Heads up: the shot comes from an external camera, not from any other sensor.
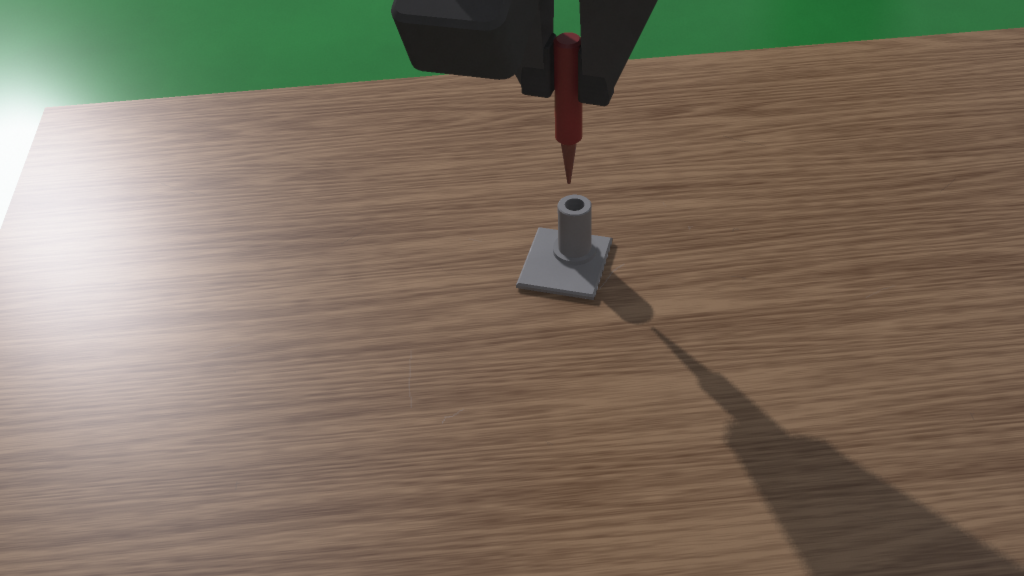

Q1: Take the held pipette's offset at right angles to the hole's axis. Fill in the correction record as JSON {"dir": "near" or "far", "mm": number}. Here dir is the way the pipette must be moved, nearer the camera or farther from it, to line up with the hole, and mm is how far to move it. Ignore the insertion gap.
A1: {"dir": "near", "mm": 2.1}
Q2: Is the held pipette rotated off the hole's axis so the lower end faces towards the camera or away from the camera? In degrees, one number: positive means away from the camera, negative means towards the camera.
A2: 0
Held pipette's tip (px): [568, 183]
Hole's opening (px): [574, 204]
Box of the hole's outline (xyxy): [564, 198, 584, 210]
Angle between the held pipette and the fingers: 0 deg
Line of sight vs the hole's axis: 51 deg
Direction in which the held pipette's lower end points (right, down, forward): [0.04, 0.73, 0.68]
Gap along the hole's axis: 8.3 mm
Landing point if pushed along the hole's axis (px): [569, 200]
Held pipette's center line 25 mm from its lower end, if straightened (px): [568, 125]
